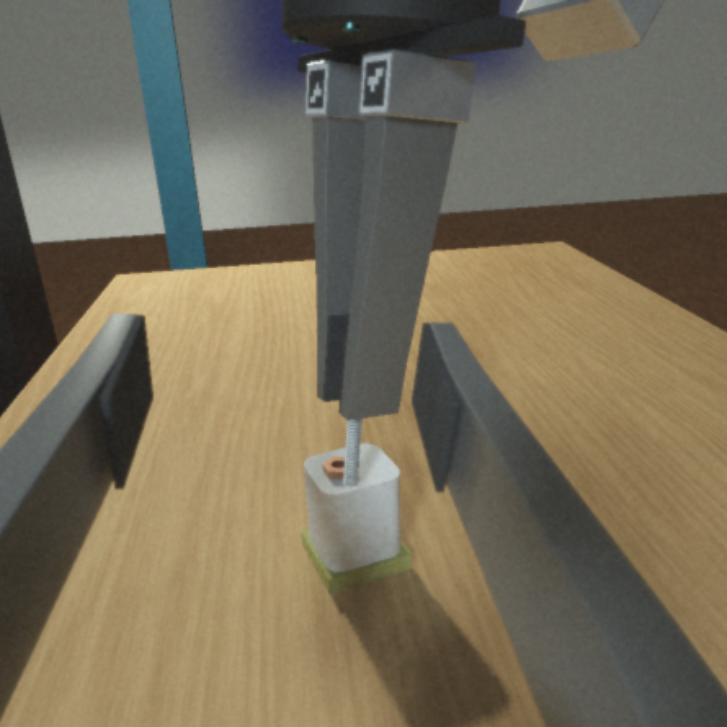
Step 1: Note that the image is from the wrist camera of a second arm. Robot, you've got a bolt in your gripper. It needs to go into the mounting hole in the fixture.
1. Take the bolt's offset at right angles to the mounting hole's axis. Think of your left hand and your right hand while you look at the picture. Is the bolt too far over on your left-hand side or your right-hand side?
It's too far over on the right-hand side.

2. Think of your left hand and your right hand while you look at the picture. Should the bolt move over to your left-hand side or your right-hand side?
It should move over to the left-hand side.

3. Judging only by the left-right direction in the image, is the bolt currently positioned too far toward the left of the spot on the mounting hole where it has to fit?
No

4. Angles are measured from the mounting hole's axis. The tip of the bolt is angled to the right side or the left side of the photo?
It is angled to the left side.

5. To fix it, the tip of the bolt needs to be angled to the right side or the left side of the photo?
It needs to be angled to the right side.

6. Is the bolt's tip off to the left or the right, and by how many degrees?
The left, 6°

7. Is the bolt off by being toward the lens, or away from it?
Toward the lens, 18.2 mm.

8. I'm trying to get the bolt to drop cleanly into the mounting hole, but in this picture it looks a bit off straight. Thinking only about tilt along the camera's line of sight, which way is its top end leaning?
Away from the camera

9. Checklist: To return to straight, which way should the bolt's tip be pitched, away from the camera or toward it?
The tip should be pitched 7° away from the camera.

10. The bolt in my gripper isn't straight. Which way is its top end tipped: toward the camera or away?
Away from the camera.
